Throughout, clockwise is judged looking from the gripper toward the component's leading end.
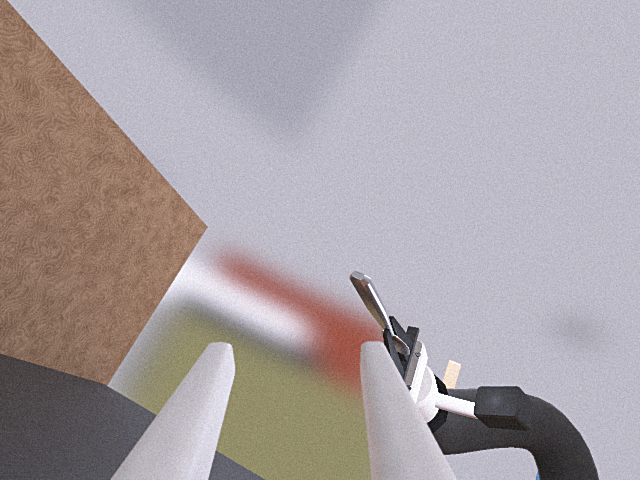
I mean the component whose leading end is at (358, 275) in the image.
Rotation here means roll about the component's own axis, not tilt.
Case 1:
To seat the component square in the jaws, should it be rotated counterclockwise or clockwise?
Clockwise
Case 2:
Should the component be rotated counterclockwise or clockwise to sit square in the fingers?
Clockwise
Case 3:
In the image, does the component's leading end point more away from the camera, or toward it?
Toward
